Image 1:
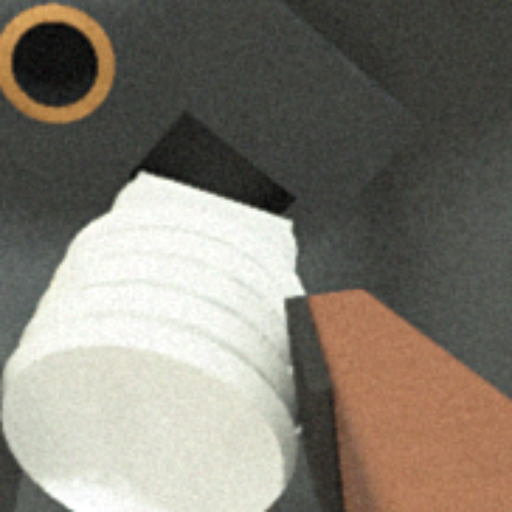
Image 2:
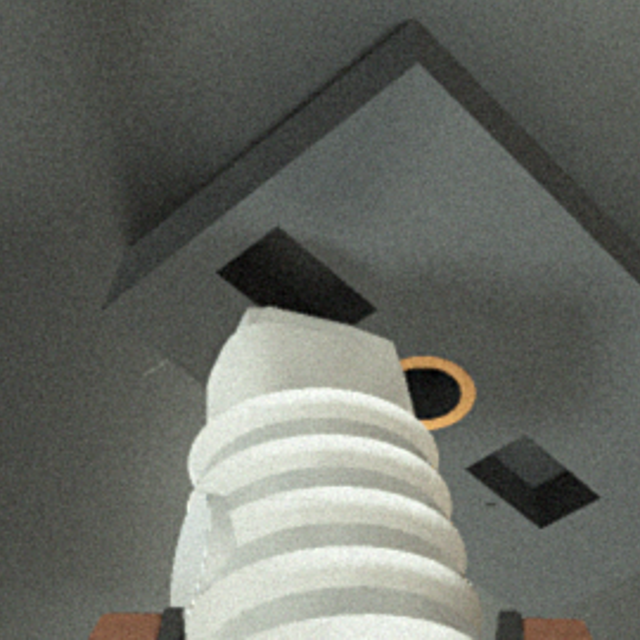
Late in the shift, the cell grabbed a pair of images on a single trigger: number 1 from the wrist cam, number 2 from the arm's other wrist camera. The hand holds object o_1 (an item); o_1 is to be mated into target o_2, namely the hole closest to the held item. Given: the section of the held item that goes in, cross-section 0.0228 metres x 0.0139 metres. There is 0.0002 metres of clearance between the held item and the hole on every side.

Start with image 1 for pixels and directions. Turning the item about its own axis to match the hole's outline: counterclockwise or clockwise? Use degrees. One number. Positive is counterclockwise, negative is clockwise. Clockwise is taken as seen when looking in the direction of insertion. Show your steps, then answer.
Across its tip, its midline runs from (167, 208) to (246, 234)
Matched to the hole, that would run from (175, 195) to (237, 247)
So it's rolled about 23° counterclockwise
So: -23

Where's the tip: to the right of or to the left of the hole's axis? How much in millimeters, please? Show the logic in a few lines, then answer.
Tip at (206, 221), hole at (212, 188)
Gap along the axis ≈ 10.8 mm
Pushed straight in, it lands at (203, 195)
Its miss has a component of 9.9 px left
Scale that way ≈ 6.29 px/mm
Offset = 9.9 / 6.29 = 1.6 mm
So: Left, 1.6 mm

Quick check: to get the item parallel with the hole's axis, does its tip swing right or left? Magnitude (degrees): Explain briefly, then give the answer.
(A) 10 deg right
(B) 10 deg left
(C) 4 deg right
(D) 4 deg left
Tip at (206, 221)
50 mm back along its center line: (148, 418)
If it were straight, that would be at (230, 401)
The difference has a component of 83.7 px left
At about 9.3 px/mm, that's 83.7 / 9.3 = 9.0 mm
Its back end leans asin(9.0 / 50) = 10° that way, so its tip points right
So: B

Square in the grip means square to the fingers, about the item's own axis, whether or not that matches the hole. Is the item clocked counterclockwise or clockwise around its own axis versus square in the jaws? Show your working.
Across its tip, its midline runs from (167, 208) to (246, 234)
Square in the fingers, that would run from (166, 224) to (248, 218)
So it's rolled about 25° clockwise
So: Clockwise

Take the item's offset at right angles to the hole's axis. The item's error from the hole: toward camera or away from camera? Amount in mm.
Away from camera, 1.1 mm.

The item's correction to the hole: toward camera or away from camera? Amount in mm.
Toward camera, 1.1 mm.

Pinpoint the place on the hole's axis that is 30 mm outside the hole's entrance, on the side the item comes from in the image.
(224, 267)

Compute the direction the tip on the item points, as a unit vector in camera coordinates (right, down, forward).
[0.17, -0.46, 0.87]

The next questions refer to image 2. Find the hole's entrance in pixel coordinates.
(297, 291)

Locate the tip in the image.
(300, 335)

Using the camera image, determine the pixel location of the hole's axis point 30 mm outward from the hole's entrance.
(276, 446)

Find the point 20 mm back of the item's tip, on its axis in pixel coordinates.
(314, 442)

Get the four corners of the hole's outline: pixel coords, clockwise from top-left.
(215, 272), (277, 225), (377, 309), (315, 351)

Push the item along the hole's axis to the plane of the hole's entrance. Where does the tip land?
(306, 286)

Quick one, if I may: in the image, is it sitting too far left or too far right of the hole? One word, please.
right

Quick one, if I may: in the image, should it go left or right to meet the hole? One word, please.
left
